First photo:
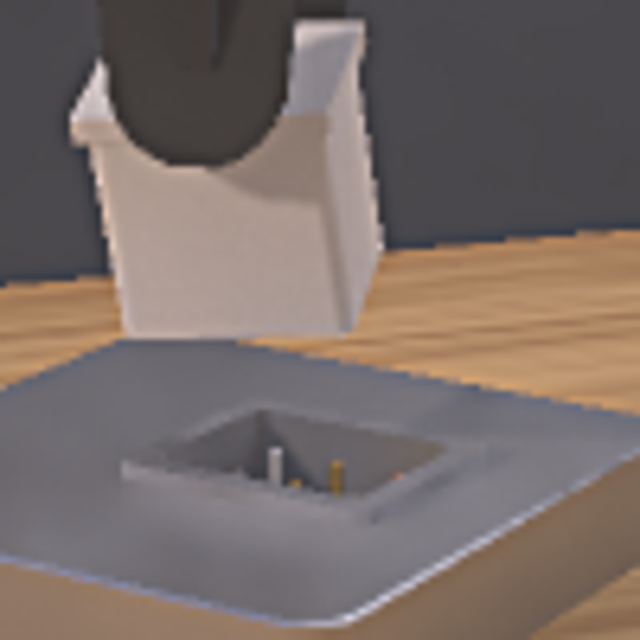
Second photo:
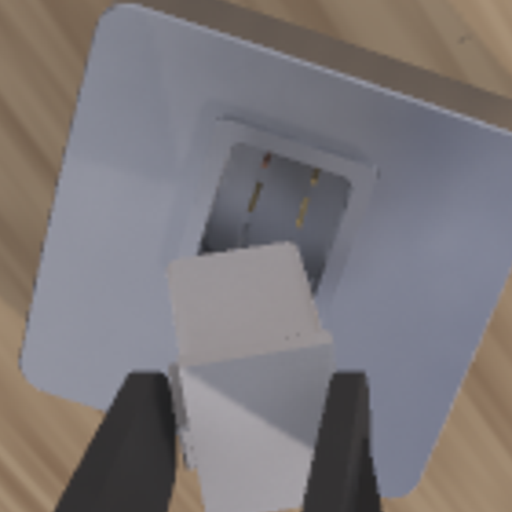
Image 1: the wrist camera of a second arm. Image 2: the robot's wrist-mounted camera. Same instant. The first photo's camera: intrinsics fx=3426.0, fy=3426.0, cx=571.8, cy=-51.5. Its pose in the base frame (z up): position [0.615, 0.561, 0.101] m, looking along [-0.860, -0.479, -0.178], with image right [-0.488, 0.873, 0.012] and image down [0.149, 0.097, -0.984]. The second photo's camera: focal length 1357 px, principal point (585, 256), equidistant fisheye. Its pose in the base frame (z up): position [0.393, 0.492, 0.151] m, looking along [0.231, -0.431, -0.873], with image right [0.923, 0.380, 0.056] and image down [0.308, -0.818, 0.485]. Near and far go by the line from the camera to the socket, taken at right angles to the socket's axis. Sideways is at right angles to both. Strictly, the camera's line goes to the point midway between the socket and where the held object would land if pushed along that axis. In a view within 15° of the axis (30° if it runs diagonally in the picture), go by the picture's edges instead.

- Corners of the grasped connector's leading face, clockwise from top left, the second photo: (164, 259), (297, 238), (310, 376), (187, 397)
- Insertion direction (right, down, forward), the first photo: [-0.01, 0.98, 0.18]
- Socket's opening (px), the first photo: (305, 452)
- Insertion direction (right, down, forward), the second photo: [-0.06, -0.49, 0.87]
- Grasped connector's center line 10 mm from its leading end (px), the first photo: (238, 184)
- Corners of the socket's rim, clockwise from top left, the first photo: (152, 458), (258, 408), (457, 446), (356, 500)
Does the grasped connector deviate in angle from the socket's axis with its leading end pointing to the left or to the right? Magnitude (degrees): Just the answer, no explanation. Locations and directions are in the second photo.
Left, 16.8°
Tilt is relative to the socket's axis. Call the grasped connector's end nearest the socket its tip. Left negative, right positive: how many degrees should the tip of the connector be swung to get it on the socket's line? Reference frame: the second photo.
16.8°
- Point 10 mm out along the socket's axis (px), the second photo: (257, 273)
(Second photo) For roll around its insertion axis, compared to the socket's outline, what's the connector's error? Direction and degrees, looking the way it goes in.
Counterclockwise 21.1°
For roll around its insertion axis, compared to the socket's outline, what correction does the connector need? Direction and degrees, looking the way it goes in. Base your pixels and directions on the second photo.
Clockwise 21.1°
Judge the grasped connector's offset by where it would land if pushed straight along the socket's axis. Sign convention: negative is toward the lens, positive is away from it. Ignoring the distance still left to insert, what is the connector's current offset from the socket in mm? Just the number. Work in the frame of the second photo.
4.9
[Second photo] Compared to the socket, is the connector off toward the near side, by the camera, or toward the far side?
Toward the far side, 4.9 mm.
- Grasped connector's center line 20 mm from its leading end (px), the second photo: (267, 434)
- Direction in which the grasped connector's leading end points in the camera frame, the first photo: [0.10, 0.90, 0.43]
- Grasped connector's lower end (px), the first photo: (256, 291)
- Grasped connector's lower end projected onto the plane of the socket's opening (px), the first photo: (256, 441)
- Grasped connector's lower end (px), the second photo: (240, 320)
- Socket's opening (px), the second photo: (270, 230)
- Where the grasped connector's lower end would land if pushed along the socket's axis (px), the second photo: (257, 264)
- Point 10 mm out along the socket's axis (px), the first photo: (305, 333)
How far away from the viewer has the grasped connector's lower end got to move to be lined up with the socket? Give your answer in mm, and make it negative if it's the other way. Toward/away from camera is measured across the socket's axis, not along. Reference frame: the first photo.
-2.9
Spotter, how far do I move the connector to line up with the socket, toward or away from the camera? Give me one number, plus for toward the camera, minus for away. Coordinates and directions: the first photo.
+2.9 mm
